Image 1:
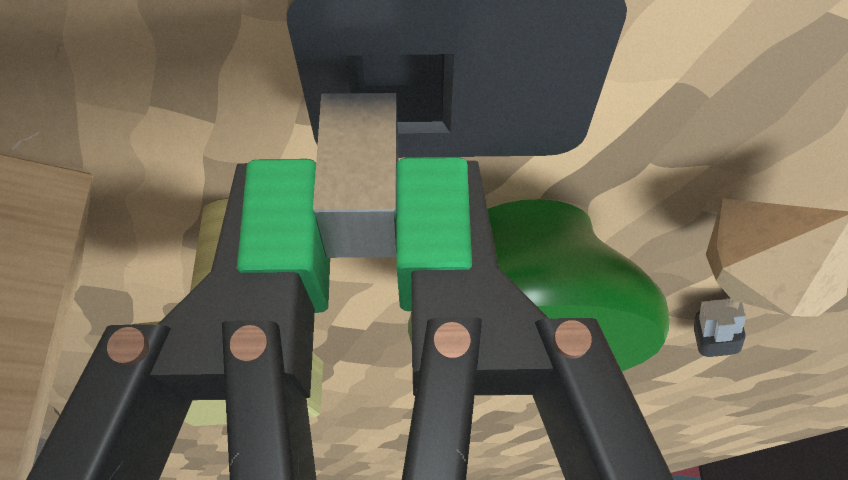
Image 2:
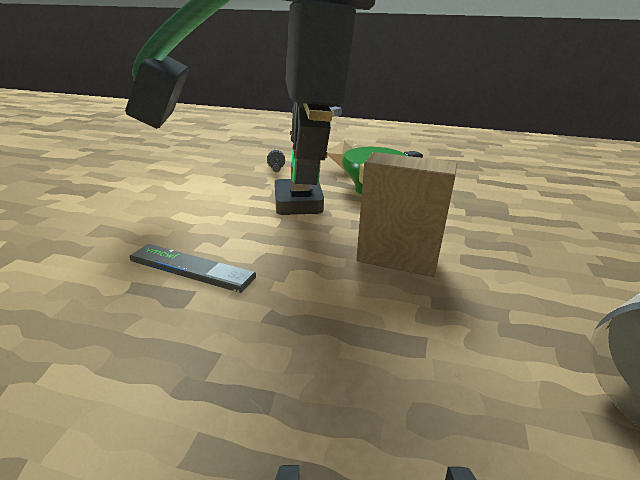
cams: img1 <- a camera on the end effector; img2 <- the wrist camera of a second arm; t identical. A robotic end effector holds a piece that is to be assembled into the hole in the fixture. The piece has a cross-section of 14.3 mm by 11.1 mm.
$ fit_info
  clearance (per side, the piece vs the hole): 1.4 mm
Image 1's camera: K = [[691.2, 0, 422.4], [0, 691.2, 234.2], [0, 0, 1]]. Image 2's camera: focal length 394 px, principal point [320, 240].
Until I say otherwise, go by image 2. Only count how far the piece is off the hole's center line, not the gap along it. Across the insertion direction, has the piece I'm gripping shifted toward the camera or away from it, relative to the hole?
It has shifted toward the camera.
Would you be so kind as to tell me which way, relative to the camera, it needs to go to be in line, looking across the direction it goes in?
Away from the camera
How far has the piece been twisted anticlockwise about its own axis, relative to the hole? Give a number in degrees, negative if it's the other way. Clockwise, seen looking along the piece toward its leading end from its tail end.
-0.5
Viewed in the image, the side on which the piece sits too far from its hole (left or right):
Left
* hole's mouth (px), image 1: [401, 97]
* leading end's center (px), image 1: [362, 121]
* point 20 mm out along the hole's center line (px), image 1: [401, 200]
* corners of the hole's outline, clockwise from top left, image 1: [355, 61], [444, 60], [442, 128], [363, 129]
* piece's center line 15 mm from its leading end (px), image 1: [359, 202]
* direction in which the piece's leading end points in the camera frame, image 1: [-0.01, -0.88, 0.48]
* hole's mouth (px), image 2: [302, 192]
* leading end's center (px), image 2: [300, 188]
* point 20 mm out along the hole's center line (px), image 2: [302, 170]
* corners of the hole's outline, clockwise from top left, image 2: [291, 189], [311, 189], [312, 195], [292, 196]
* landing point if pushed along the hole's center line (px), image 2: [300, 195]
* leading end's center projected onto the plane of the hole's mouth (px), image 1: [363, 89]
